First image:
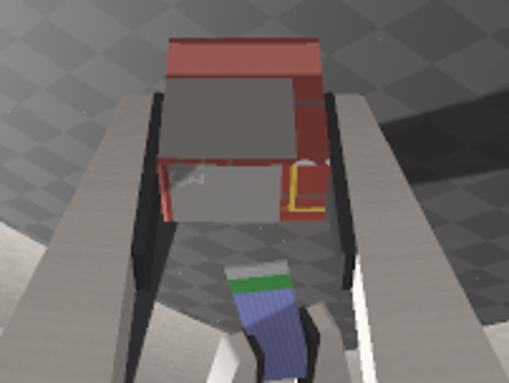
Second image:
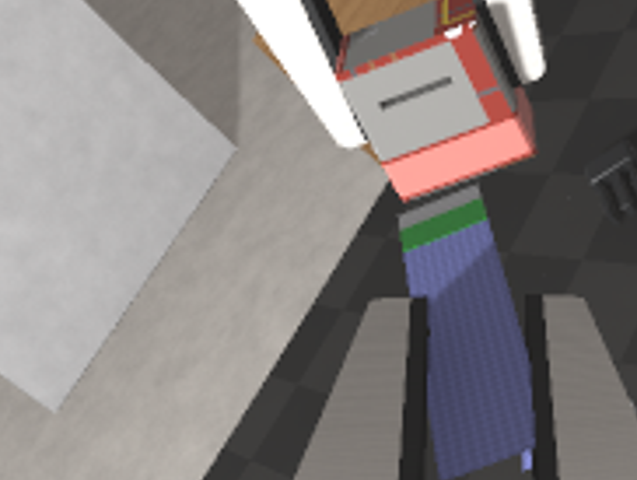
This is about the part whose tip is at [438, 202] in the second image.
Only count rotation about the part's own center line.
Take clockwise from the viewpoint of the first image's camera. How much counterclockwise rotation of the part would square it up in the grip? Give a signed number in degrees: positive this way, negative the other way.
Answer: 21.0

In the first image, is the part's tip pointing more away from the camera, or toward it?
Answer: toward

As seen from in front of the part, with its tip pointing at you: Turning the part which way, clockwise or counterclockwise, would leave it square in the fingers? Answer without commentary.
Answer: counterclockwise

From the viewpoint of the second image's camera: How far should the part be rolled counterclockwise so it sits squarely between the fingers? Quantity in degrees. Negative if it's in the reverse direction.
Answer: -21.0
